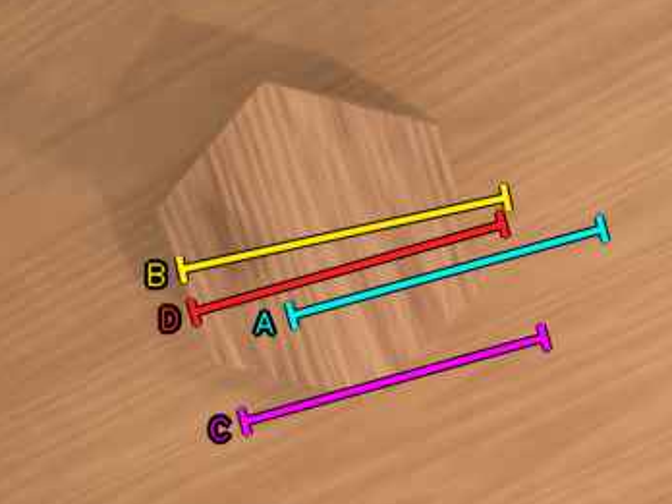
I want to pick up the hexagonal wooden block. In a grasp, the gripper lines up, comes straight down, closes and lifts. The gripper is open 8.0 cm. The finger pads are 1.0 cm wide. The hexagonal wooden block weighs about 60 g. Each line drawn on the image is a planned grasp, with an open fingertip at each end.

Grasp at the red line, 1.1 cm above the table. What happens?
It's held firmly, and lifts cleanly.
